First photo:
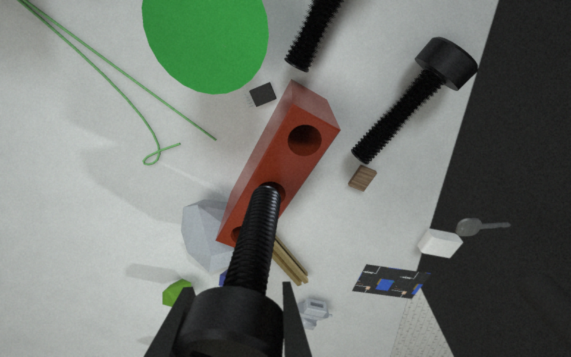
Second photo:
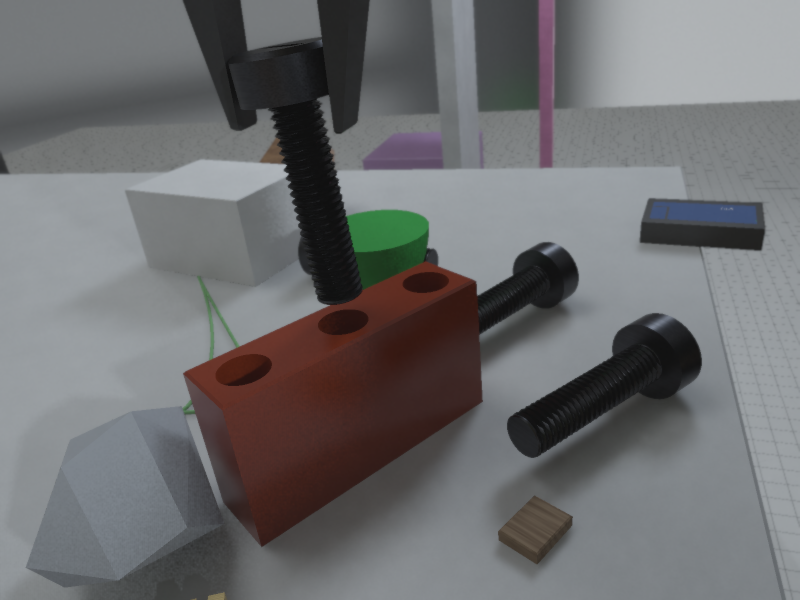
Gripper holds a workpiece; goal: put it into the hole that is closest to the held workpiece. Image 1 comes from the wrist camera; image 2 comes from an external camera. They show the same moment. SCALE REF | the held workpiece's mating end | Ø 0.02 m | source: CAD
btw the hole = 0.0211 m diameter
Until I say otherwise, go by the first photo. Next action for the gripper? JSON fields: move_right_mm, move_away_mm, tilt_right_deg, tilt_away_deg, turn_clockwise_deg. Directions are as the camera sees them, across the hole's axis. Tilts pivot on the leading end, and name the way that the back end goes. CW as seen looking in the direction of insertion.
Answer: {"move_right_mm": 2.6, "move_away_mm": 4.4, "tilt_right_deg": 4, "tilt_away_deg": -1, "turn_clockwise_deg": 0}

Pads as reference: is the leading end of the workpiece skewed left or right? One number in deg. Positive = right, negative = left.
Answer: 7

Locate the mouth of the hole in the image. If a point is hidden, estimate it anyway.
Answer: (270, 194)

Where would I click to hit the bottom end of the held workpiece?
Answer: (266, 197)

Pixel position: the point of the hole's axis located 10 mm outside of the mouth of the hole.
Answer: (269, 202)

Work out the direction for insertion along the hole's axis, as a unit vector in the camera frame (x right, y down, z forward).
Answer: [0.01, -0.53, 0.85]

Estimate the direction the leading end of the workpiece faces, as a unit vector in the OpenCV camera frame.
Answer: [0.08, -0.53, 0.84]

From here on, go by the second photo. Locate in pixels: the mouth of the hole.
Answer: (343, 321)

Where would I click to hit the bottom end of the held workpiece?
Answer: (340, 294)

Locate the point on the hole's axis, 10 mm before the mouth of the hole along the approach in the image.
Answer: (339, 300)

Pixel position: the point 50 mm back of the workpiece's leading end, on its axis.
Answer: (312, 177)

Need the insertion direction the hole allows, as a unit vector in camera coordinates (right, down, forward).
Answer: [0.10, 0.88, 0.46]

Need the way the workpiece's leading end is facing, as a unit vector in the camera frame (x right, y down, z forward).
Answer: [0.17, 0.88, 0.44]

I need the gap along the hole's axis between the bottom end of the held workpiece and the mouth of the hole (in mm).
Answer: 10 mm

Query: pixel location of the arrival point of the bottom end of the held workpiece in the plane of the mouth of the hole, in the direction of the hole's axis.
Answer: (343, 315)

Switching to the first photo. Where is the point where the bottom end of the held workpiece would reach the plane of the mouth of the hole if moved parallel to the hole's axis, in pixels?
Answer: (267, 188)
